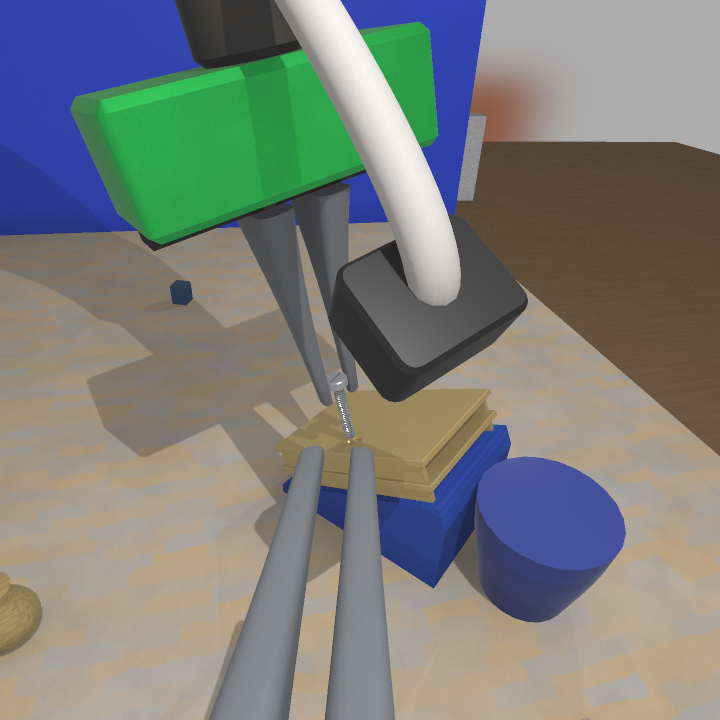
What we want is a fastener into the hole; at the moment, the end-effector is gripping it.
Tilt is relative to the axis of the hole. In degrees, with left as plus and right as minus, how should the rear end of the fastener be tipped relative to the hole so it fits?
+4.6°
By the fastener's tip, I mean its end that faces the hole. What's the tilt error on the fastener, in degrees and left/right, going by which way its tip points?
4.6° left
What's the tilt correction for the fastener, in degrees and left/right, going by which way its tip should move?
4.6° right
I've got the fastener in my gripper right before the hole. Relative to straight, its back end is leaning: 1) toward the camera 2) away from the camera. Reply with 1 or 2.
1
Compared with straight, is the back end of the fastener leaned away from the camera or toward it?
Toward the camera
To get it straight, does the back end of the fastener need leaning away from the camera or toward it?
Away from the camera
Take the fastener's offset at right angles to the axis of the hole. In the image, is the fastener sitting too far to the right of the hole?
No
